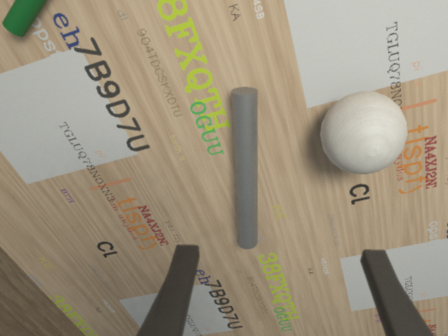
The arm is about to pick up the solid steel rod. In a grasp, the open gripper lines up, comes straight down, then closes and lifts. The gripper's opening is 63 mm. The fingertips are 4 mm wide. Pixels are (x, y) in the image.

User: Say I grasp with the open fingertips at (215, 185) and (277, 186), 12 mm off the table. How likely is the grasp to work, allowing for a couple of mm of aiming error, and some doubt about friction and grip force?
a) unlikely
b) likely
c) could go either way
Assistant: c
